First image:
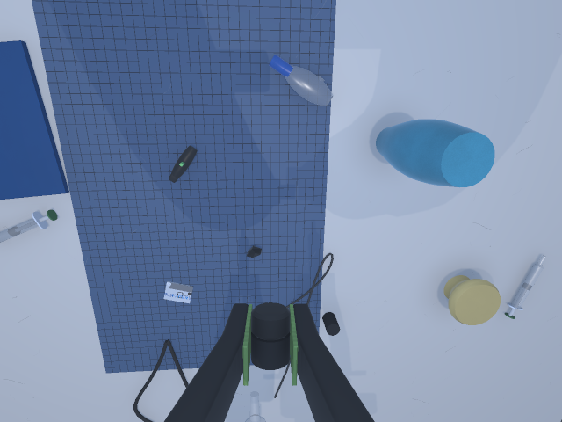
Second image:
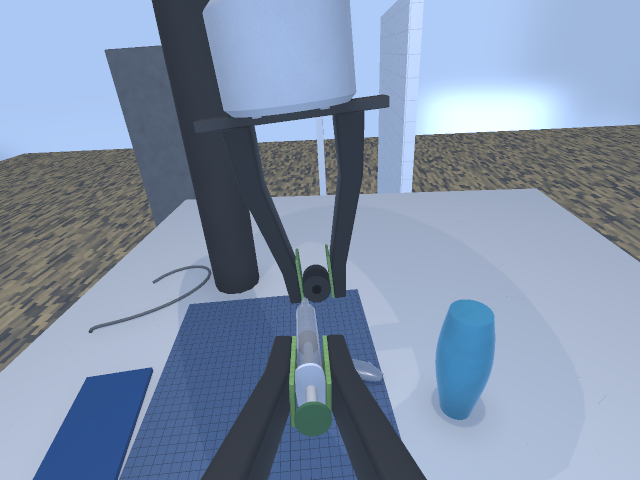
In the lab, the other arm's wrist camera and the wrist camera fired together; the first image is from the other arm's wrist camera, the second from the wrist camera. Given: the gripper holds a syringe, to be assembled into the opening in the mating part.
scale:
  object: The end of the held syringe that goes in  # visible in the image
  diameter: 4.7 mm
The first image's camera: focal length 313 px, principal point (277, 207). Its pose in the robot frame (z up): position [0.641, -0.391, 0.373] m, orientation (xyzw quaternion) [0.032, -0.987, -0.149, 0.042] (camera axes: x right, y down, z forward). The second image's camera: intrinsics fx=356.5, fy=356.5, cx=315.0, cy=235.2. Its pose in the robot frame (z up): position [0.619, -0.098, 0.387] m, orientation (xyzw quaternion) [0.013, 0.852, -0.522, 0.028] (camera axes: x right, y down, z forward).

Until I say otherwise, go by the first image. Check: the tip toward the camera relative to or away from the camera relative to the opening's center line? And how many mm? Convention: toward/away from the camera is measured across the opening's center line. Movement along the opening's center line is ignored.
Toward, 0.8 mm
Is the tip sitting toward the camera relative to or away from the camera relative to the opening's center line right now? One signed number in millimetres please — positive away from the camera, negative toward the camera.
-0.8
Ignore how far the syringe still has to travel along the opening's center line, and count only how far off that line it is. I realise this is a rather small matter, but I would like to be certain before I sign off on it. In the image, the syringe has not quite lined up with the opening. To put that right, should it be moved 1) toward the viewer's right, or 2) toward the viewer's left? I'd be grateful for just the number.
1
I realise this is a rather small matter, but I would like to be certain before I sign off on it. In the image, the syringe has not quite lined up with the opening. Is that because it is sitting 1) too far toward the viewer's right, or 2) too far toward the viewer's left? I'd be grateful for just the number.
2
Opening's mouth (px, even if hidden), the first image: (270, 359)
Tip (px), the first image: (254, 393)
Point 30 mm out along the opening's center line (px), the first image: (269, 420)
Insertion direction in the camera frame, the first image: [0.01, -1.00, -0.08]
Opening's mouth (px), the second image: (316, 289)
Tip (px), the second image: (304, 300)
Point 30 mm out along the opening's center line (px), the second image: (318, 311)
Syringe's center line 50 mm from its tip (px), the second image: (308, 347)
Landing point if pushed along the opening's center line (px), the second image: (305, 289)
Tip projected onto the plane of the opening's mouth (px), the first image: (254, 360)
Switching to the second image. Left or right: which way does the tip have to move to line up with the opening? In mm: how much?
Right, 7.3 mm
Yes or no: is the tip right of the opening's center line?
No
